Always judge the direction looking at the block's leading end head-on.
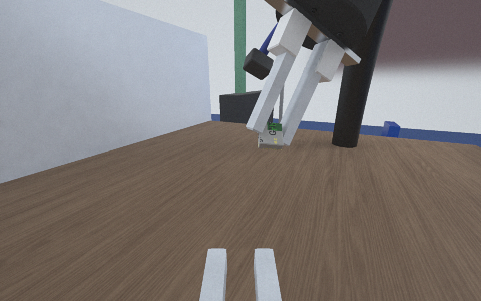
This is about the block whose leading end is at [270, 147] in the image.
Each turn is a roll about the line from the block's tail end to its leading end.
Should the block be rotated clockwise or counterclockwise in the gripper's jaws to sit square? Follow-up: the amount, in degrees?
Clockwise, 26°

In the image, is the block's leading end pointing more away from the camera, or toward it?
Toward
